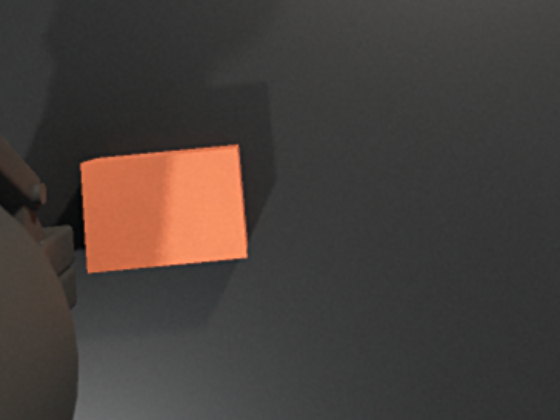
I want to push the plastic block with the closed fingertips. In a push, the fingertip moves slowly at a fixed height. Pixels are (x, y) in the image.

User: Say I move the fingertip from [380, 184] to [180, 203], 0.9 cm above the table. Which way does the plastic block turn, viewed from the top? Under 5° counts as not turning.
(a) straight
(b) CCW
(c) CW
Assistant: a
